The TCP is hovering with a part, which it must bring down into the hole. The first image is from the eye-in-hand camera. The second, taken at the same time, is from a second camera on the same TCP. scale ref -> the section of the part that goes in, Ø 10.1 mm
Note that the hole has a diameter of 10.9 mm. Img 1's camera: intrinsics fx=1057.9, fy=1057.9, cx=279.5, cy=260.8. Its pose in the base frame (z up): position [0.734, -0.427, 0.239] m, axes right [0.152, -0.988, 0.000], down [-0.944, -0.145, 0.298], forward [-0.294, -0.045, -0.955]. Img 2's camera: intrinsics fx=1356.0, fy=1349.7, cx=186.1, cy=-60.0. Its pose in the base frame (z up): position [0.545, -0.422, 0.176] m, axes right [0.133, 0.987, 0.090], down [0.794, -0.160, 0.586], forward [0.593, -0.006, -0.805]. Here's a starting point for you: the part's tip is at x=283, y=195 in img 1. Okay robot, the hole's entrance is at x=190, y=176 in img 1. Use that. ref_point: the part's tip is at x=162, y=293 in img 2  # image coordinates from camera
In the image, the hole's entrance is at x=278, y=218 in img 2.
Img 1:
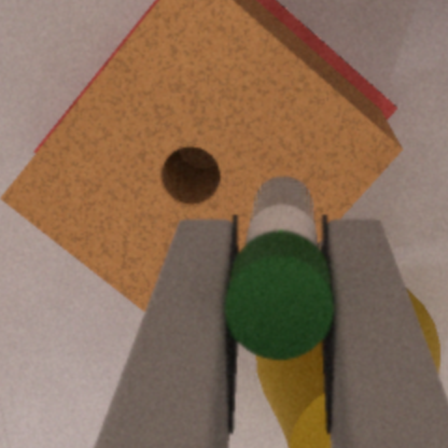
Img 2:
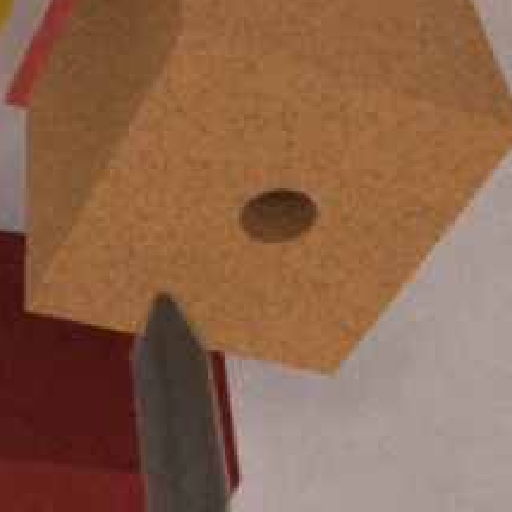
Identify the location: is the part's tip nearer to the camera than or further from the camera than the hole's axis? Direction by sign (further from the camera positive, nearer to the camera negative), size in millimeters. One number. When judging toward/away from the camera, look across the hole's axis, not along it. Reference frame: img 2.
1.4

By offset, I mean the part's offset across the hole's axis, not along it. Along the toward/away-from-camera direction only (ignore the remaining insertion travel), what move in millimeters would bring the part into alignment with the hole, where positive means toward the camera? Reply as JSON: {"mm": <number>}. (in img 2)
{"mm": 1.4}

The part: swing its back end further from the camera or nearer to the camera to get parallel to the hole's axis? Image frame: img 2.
nearer

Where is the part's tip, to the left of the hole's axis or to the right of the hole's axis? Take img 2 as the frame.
left

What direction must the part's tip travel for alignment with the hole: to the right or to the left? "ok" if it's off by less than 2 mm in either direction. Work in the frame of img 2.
right
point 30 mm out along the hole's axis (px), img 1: x=175, y=218
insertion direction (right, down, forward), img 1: [0.00, -0.30, 0.95]
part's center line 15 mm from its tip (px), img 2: x=174, y=392
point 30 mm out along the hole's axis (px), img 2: x=314, y=404
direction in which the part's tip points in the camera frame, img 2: [-0.12, -0.63, 0.77]
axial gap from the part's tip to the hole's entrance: 8.8 mm
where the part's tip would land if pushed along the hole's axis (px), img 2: x=157, y=242
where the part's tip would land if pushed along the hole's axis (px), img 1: x=283, y=184

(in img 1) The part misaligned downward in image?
Yes

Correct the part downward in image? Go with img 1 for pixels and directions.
No
